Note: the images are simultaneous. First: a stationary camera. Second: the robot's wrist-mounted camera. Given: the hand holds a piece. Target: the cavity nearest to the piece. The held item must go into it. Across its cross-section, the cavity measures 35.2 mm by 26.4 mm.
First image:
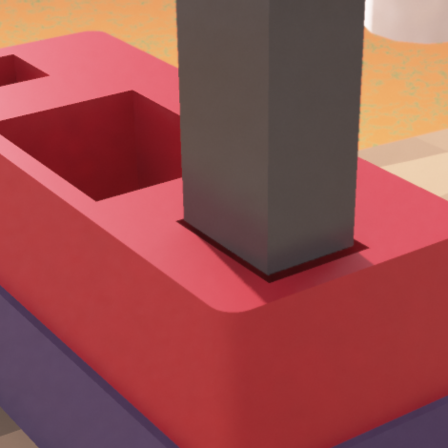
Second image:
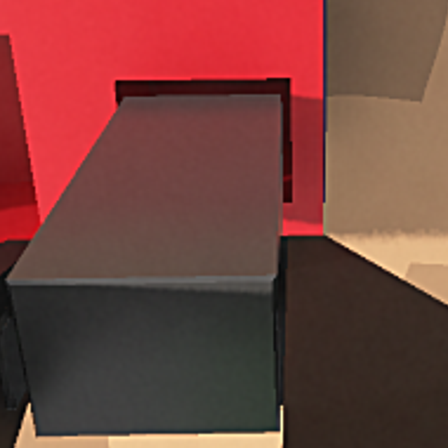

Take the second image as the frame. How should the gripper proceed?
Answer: It's lined up and straight, so slide it straight in.

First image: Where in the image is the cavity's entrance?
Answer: (270, 234)

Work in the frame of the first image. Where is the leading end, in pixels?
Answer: (266, 234)

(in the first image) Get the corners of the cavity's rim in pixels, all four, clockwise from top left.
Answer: (175, 221), (271, 191), (370, 248), (269, 283)

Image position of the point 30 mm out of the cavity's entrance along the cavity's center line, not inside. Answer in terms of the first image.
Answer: (271, 100)

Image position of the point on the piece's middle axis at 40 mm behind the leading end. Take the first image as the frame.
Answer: (267, 51)

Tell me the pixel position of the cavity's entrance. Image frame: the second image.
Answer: (206, 143)

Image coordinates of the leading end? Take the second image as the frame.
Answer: (206, 148)

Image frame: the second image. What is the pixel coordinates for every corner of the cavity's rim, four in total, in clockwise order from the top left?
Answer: (113, 80), (290, 78), (292, 202), (127, 205)

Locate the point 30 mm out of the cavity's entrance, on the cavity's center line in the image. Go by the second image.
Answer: (192, 196)

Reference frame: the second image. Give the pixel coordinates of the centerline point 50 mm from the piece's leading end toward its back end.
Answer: (180, 248)

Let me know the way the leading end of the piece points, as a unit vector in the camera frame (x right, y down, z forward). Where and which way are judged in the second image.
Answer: [-0.01, -0.47, 0.88]

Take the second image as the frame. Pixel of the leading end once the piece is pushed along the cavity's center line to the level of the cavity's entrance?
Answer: (206, 148)

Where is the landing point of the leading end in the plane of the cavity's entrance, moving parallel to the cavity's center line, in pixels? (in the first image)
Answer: (266, 235)

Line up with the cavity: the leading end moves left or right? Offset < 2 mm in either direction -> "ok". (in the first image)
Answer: ok

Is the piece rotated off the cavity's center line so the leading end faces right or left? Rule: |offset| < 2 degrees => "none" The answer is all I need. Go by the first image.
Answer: none
